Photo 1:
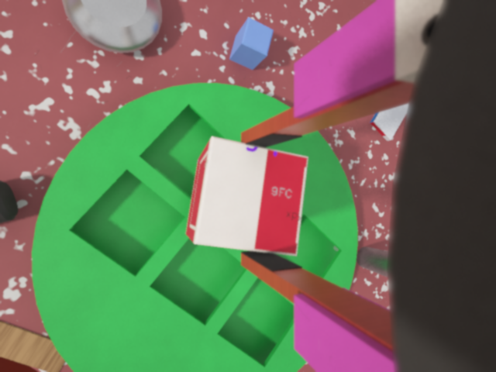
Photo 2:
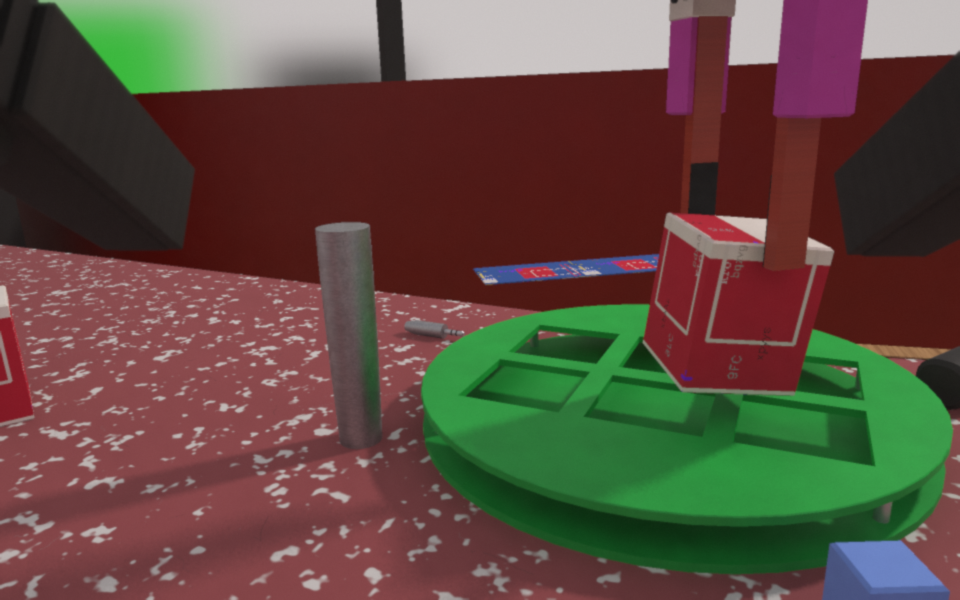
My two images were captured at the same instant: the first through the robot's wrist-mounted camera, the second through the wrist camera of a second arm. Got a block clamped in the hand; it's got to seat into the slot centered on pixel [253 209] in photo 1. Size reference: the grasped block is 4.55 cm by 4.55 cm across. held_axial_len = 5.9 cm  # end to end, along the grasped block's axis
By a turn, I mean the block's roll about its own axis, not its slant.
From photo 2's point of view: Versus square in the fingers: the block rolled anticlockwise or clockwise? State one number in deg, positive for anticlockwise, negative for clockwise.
-9.7

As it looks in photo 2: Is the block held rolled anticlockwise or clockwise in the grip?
Clockwise

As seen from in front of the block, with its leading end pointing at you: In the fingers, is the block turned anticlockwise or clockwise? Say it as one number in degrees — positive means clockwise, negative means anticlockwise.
-9.7
